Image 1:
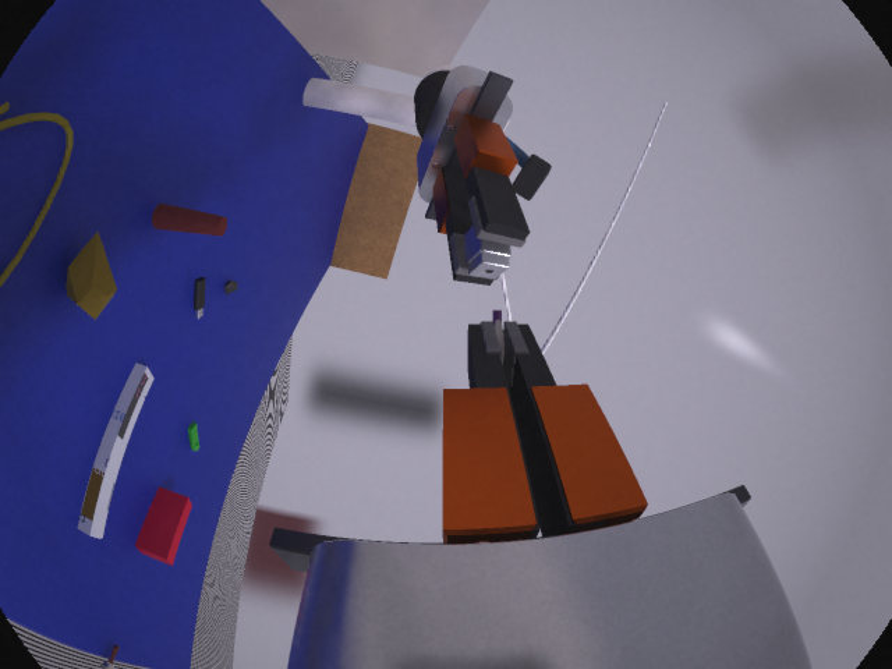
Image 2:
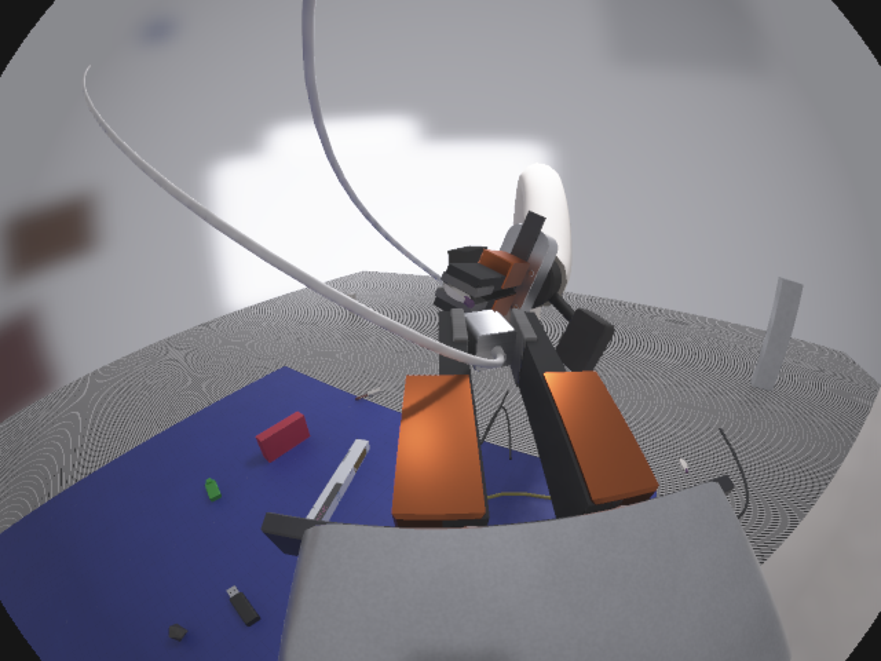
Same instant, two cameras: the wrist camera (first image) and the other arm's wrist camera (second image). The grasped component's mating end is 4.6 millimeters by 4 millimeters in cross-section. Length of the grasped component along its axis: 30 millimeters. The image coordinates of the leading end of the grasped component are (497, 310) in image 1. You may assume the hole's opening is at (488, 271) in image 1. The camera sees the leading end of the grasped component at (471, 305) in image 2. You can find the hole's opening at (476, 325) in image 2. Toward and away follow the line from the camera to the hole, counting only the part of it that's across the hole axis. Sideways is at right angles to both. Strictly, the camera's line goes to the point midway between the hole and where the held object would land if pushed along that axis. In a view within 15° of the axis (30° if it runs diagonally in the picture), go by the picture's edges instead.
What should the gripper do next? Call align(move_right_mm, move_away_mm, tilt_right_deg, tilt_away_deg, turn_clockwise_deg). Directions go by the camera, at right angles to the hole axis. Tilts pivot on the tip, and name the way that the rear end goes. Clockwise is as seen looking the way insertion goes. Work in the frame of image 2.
align(-5.1, -3.9, 6, 9, 17)
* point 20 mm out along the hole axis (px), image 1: (490, 308)
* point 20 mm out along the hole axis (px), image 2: (462, 308)
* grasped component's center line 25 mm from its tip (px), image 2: (450, 287)
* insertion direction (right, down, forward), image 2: [0.29, 0.50, -0.81]
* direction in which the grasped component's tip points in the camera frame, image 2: [0.46, 0.52, -0.72]
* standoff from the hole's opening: 22.8 mm
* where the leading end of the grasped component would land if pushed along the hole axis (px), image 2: (488, 324)
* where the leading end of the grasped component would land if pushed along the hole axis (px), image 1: (494, 266)
